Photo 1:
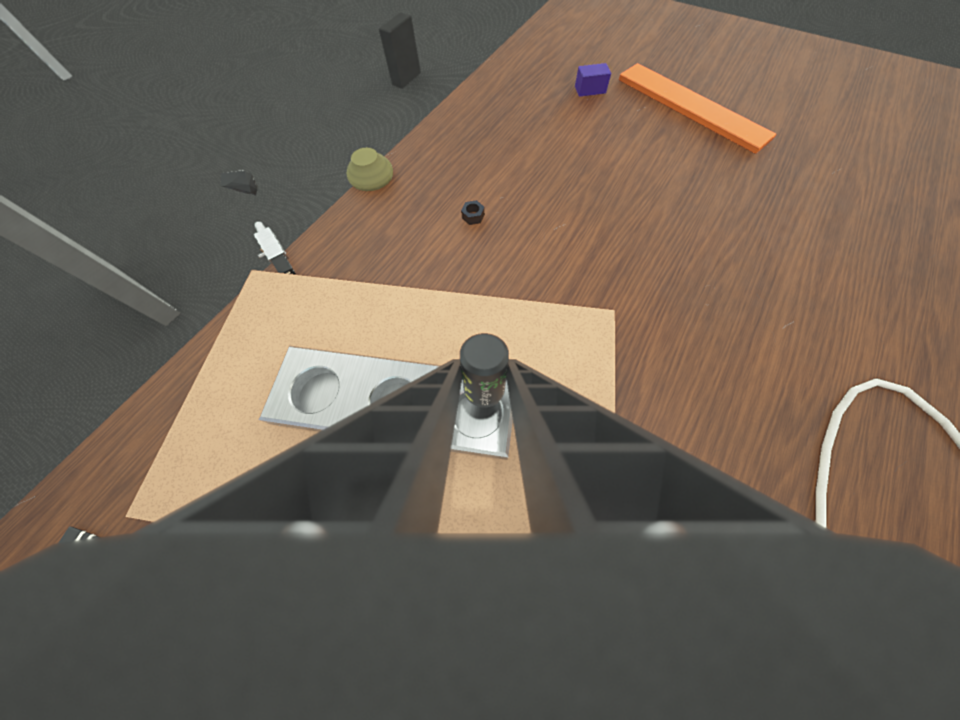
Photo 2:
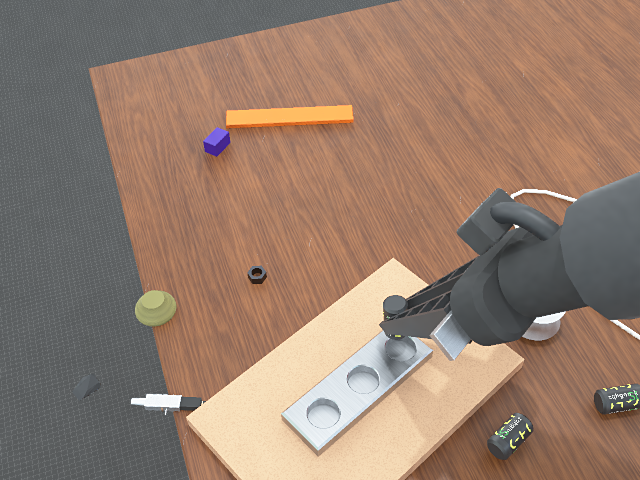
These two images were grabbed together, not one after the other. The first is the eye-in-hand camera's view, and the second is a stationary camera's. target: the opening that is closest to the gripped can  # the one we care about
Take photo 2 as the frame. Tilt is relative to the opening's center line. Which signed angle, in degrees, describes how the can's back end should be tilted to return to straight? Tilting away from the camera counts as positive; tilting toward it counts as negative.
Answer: -5°
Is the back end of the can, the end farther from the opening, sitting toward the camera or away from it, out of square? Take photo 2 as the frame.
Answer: Away from it
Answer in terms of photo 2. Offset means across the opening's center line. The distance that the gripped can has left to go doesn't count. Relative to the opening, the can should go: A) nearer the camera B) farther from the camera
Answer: A
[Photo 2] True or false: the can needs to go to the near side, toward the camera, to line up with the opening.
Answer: True
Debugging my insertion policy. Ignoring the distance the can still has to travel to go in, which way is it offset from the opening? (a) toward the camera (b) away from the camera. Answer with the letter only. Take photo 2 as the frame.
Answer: b
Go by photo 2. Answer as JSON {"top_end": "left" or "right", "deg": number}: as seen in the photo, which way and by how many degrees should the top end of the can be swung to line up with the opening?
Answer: {"top_end": "right", "deg": 5}
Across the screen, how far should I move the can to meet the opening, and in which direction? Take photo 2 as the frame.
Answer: 5 mm to the right
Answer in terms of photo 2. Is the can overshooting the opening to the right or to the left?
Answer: left
